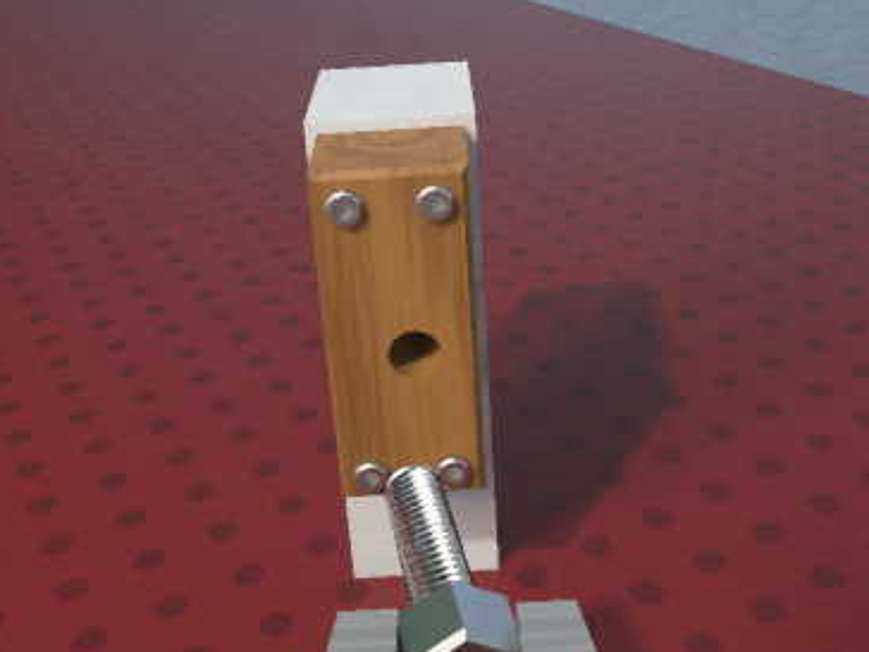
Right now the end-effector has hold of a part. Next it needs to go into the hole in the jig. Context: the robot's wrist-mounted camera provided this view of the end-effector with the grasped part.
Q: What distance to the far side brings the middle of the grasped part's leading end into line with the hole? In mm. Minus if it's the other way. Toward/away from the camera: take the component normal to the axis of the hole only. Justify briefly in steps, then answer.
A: Tip at (413, 488), hole at (415, 354)
Gap along the axis ≈ 36.6 mm
Pushed straight in, it lands at (414, 349)
Its miss has a component of 5.2 px to the near side
Scale that way ≈ 5.28 px/mm
Offset = 5.2 / 5.28 = 1.0 mm
Final answer: 1.0

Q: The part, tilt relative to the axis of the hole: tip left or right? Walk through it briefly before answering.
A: Tip at (413, 488)
20 mm back along its center line: (441, 591)
If it were straight, that would be at (412, 594)
The difference has a component of 29.6 px right
At about 8.52 px/mm, that's 29.6 / 8.52 = 3.5 mm
Its back end leans asin(3.5 / 20) = 10° that way, so its tip points left
Final answer: Left

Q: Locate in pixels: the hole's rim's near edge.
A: (415, 331)

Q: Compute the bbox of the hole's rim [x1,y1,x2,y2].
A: [388, 331, 441, 378]

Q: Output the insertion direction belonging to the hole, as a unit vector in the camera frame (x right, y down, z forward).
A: [-0.03, -0.37, 0.93]

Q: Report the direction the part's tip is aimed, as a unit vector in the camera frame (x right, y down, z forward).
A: [-0.20, -0.36, 0.91]

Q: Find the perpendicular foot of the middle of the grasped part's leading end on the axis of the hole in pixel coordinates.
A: (413, 494)
